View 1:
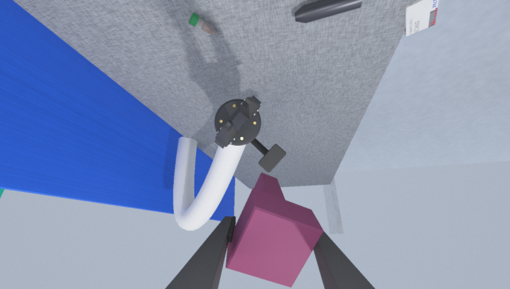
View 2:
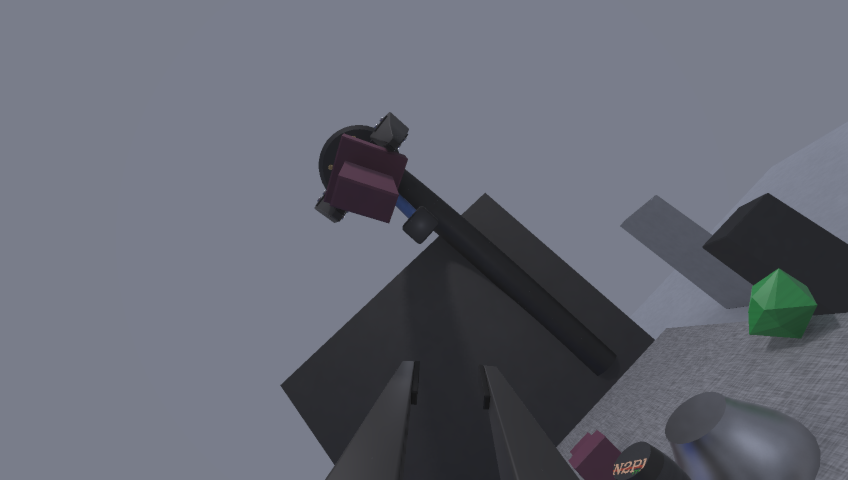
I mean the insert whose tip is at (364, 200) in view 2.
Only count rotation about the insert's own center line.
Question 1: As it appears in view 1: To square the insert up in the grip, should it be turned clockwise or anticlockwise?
Anticlockwise
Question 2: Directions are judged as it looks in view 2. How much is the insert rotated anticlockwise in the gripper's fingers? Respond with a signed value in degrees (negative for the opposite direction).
21
